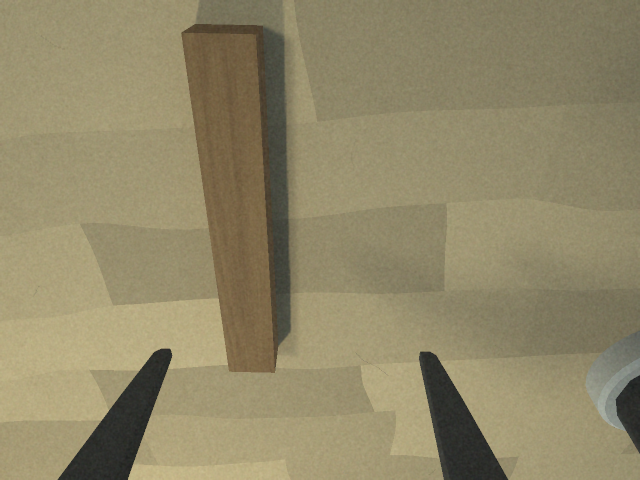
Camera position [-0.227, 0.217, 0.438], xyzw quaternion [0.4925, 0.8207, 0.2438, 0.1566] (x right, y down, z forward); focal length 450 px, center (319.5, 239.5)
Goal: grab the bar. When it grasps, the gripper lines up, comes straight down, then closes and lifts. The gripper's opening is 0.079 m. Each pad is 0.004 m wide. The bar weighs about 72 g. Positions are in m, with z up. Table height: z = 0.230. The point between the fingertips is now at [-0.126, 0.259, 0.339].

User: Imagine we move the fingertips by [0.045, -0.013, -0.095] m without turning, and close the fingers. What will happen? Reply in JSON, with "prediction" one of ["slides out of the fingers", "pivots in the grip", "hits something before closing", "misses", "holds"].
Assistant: {"prediction": "holds"}

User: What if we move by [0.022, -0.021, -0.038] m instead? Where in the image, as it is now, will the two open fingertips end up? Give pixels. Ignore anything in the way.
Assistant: [132, 297] and [328, 299]

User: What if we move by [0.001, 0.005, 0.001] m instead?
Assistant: [184, 361] and [429, 364]

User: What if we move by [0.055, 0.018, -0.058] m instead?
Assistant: [207, 343] and [367, 345]

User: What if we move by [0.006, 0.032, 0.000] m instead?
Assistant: [255, 393] and [487, 396]
